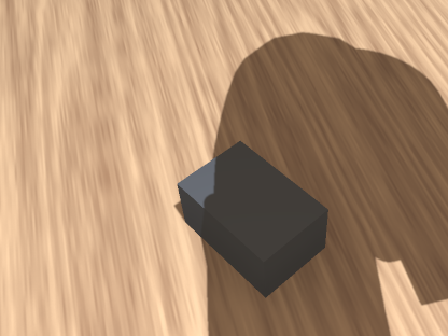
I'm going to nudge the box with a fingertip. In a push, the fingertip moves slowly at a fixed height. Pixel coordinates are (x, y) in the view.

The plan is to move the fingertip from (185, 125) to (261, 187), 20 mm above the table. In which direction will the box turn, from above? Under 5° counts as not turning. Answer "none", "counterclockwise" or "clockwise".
clockwise
